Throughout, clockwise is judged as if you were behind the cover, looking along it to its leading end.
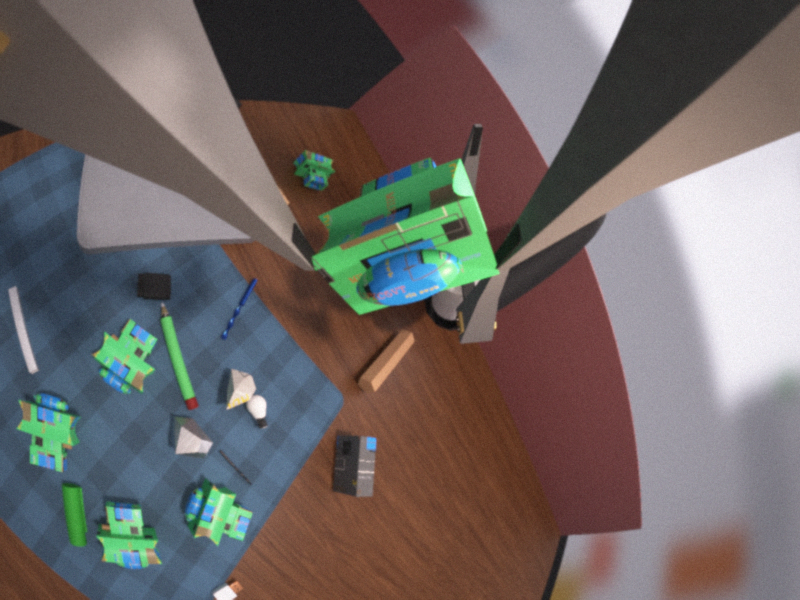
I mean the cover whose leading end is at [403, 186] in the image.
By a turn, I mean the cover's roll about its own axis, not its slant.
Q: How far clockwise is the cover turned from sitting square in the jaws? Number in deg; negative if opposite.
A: -25.1
